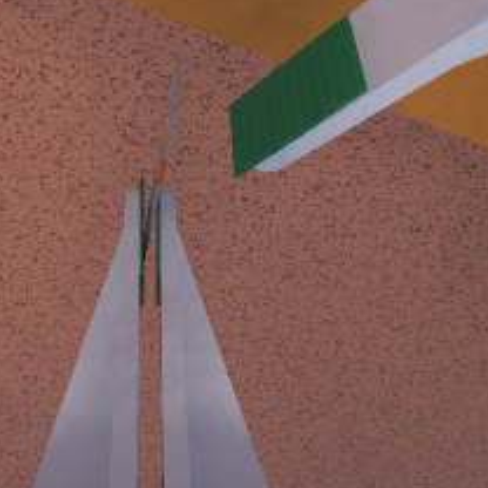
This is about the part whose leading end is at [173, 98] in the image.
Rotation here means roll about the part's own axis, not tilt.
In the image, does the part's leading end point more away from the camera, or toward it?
Toward
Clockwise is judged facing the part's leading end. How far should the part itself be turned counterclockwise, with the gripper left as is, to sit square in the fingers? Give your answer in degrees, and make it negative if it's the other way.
+7
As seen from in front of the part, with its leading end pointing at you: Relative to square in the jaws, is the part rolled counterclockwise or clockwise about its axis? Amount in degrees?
Clockwise, 7 degrees
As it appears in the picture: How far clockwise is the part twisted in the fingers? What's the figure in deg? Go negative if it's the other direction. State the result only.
+7
